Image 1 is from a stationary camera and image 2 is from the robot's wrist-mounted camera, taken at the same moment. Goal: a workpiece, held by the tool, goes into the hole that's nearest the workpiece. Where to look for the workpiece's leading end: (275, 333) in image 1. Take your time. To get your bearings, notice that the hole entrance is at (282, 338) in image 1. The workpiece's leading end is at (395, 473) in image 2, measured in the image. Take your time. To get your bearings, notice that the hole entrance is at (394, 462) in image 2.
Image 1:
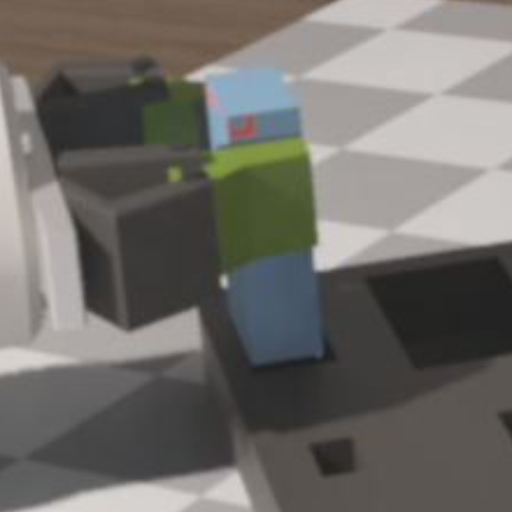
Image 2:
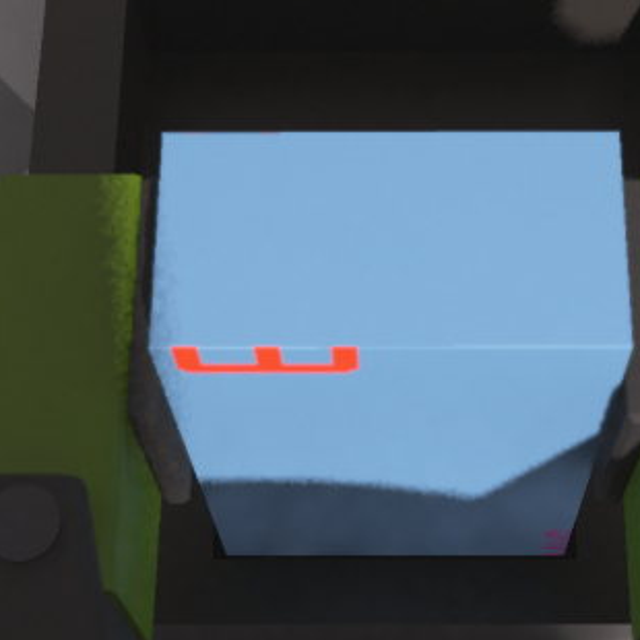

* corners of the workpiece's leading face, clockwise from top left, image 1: (229, 314), (298, 303), (323, 353), (251, 365)
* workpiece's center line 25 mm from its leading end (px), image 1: (264, 216)
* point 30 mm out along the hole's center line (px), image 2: (395, 344)
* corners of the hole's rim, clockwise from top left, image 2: (220, 370), (568, 370), (577, 559), (212, 559)
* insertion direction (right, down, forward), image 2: [0.00, 0.44, 0.90]
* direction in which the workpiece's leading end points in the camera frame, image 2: [0.01, 0.44, 0.90]
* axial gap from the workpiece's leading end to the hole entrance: 1.3 mm
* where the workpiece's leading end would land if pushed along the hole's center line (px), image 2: (395, 477)
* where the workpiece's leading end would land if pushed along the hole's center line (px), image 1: (276, 339)

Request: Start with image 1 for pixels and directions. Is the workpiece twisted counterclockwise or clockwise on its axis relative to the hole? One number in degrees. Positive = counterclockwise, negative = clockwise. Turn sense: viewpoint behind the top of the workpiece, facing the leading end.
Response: 0

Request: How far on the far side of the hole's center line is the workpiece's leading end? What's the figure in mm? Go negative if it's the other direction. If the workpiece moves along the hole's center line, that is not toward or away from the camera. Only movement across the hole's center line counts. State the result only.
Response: -0.2

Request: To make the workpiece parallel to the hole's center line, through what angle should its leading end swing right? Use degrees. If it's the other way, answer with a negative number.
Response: 0

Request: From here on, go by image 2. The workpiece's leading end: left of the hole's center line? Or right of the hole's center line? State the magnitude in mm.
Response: 0.0 mm

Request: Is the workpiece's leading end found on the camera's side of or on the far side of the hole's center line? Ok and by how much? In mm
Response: 1.3 mm to the camera's side

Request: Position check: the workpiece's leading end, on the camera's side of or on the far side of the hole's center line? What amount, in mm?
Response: 1.3 mm to the camera's side
